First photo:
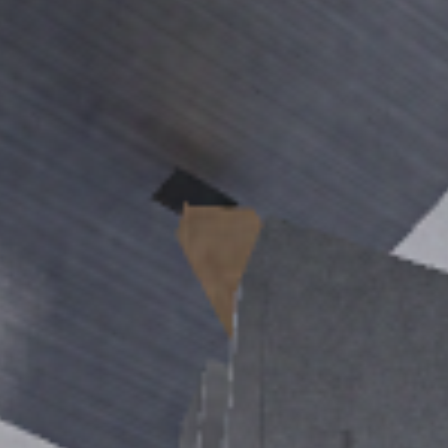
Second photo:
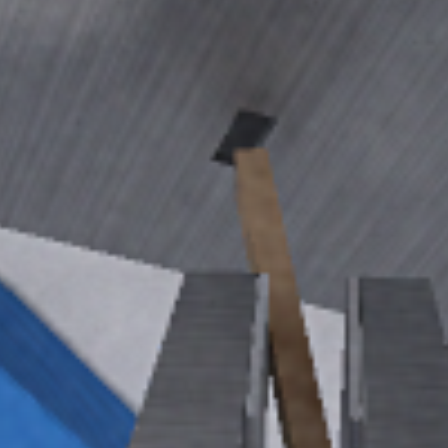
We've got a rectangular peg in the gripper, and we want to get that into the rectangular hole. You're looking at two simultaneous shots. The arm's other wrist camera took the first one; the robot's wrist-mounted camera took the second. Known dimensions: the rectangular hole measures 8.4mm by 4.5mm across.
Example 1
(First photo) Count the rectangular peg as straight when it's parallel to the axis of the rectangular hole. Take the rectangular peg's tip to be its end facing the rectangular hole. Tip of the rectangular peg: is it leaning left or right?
Left.
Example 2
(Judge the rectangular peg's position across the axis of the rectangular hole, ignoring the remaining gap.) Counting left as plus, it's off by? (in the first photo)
-1.1 mm
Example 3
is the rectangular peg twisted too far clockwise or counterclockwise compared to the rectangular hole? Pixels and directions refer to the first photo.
counterclockwise
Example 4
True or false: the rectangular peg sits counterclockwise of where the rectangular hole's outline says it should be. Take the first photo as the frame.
True.
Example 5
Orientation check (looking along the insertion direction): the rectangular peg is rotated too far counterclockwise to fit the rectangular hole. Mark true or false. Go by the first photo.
True
